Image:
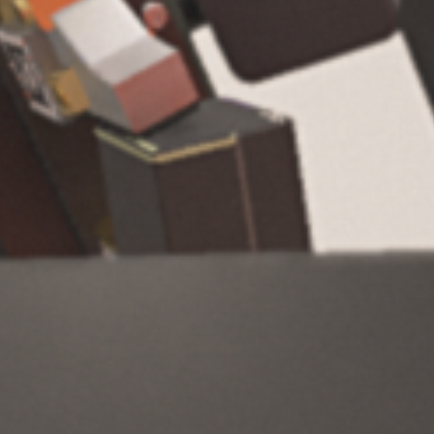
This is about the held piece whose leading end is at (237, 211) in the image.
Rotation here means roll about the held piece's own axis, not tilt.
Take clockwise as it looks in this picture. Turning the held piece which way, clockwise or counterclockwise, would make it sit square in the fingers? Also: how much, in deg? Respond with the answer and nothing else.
counterclockwise, 16 degrees
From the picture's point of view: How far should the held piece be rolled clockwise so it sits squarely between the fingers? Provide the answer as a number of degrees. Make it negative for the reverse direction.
-16
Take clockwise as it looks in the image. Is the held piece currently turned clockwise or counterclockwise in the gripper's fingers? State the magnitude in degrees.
clockwise, 16 degrees
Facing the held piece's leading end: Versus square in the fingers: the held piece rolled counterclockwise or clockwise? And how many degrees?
clockwise, 16 degrees
